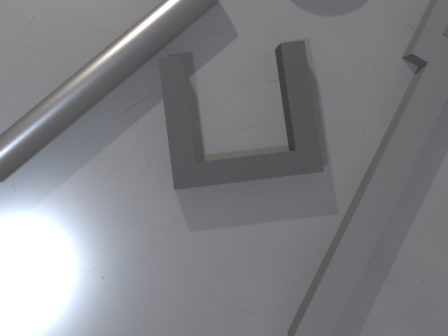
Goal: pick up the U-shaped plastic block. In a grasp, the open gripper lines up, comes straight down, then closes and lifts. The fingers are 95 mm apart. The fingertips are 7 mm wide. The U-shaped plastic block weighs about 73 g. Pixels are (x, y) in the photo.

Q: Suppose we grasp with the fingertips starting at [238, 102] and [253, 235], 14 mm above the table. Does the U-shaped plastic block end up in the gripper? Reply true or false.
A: true
